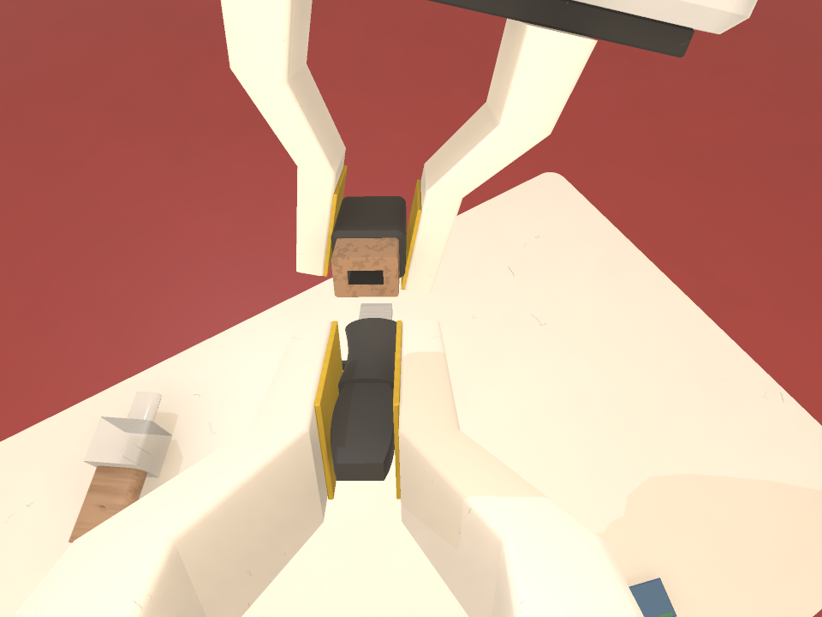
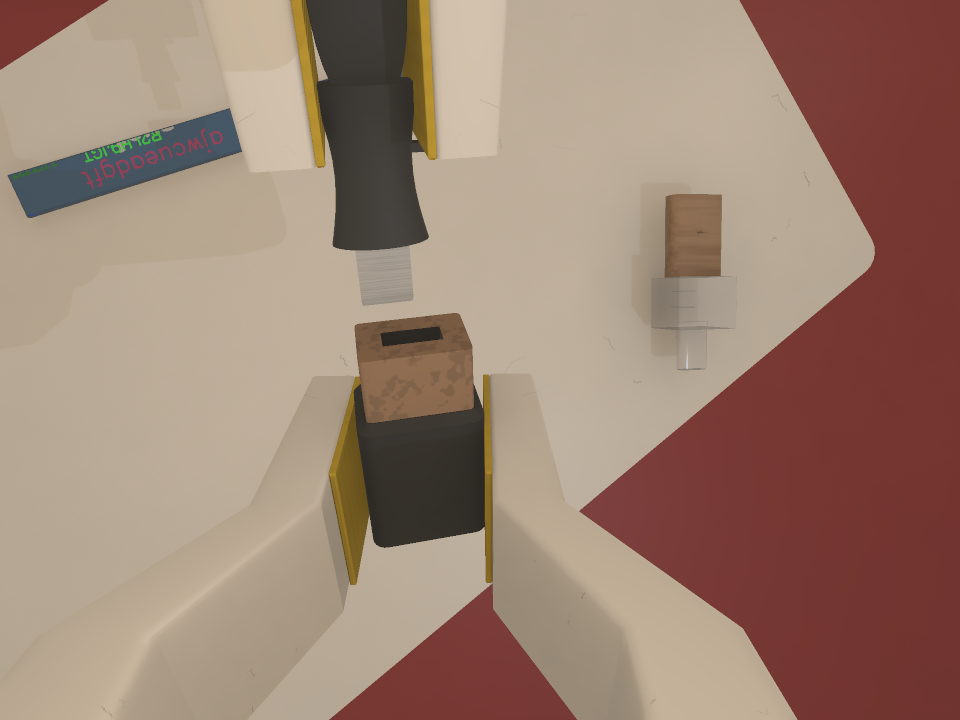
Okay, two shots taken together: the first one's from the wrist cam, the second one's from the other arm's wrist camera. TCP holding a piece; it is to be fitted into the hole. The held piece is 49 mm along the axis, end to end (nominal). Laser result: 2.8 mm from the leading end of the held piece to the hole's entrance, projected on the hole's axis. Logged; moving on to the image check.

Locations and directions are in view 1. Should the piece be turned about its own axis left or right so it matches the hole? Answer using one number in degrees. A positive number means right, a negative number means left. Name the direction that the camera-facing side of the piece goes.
0

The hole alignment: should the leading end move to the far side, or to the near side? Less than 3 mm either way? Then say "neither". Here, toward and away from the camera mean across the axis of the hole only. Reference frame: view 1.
near side

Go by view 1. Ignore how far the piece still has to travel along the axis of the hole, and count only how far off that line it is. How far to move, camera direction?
6 mm toward the camera.

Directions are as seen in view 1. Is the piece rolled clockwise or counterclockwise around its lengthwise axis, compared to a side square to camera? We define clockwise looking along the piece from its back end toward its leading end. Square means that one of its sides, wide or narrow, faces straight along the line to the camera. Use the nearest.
counterclockwise
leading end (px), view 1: [376, 307]
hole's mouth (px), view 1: [365, 277]
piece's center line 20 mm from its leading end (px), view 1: [371, 360]
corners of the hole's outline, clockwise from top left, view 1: [347, 270], [383, 270], [383, 284], [348, 284]
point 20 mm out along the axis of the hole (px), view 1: [358, 325]
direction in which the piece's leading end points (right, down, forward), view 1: [0.00, -0.55, 0.83]
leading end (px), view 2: [387, 299]
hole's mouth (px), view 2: [411, 336]
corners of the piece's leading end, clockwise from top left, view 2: [361, 297], [411, 292], [413, 300], [362, 306]
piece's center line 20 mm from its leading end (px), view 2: [373, 162]
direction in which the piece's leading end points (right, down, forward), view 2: [0.02, 0.85, 0.53]
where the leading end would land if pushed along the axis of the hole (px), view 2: [389, 316]
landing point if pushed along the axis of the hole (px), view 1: [377, 301]
